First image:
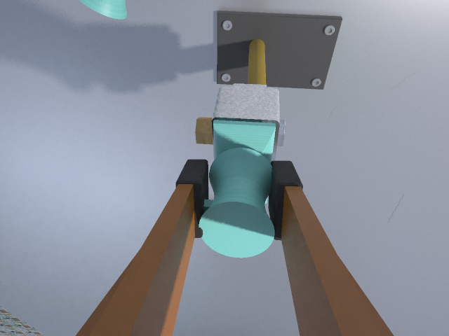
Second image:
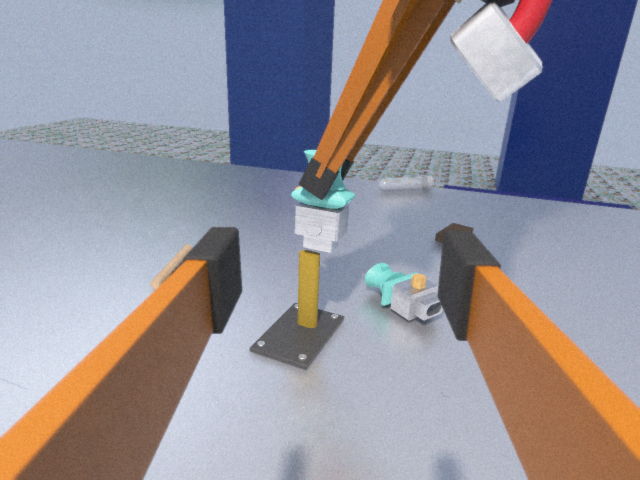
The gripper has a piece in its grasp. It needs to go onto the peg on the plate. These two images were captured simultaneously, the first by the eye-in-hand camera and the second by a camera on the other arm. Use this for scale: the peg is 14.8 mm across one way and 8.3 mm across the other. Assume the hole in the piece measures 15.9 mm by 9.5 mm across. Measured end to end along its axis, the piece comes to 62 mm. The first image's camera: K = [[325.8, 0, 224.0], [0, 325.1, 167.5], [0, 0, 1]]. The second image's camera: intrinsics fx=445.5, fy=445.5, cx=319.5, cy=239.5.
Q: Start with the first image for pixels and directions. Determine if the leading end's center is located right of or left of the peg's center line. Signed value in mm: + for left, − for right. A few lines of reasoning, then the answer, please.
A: Leading end at x=249, y=105, peg at x=256, y=111
Gap along the axis ≈ 4.6 mm
Pushed straight on, it lands at x=249, y=98
Its miss has a component of 7.3 px left
Scale that way ≈ 2.35 px/mm
Offset = 7.3 / 2.35 = 3.1 mm
Answer: 3.1
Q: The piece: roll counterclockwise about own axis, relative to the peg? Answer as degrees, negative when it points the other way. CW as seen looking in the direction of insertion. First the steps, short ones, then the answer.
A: Across its leading end, its midline runs from x=232, y=104 to x=265, y=105
Matched to the peg, that would run from x=232, y=103 to x=265, y=106
So it's rolled about 2° counterclockwise
Answer: 2
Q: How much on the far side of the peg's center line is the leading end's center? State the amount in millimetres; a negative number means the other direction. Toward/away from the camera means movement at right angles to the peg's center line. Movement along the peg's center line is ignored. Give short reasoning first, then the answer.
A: The first image: leading end at x=249, y=105, peg at x=256, y=111
The second image: leading end at x=320, y=247, peg at x=309, y=253
Let g be the gap along the axis, d the offset away from the first image's camera, and s the offset to the right in the first image
s ≈ -3.1 mm
In the first image it looks -2.5 mm out along the axis: 0.58 g + 0.81 d + 0.01 s = -2.5
In the second image it looks 4.4 mm out along the axis: 0.91 g + 0.15 d - 0.39 s = 4.4
Solving: g = 4.5 mm, d = -6.3 mm
Answer: -6.3
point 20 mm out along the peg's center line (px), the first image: x=256, y=141
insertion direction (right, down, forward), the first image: [0.07, -0.72, 0.70]
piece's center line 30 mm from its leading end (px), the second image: x=323, y=203
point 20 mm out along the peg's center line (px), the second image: x=310, y=225
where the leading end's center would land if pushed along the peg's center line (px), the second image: x=320, y=253
